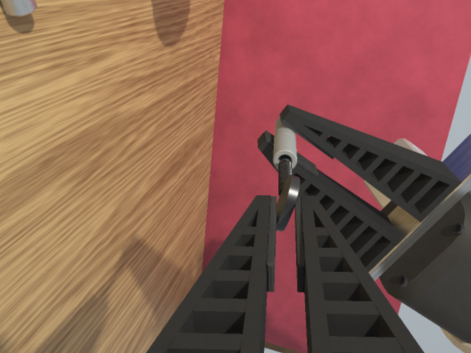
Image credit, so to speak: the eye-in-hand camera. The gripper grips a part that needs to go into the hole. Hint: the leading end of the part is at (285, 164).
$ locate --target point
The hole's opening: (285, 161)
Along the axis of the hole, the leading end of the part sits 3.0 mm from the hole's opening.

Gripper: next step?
It's lined up and straight, so push it straight in.
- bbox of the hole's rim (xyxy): [277, 154, 292, 167]
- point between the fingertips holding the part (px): (285, 207)
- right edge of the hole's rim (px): (292, 161)
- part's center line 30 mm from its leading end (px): (286, 209)
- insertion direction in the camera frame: [0.04, -0.29, 0.96]
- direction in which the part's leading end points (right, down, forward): [0.02, -0.27, 0.96]
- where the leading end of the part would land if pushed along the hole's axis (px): (285, 160)
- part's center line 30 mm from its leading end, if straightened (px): (284, 211)
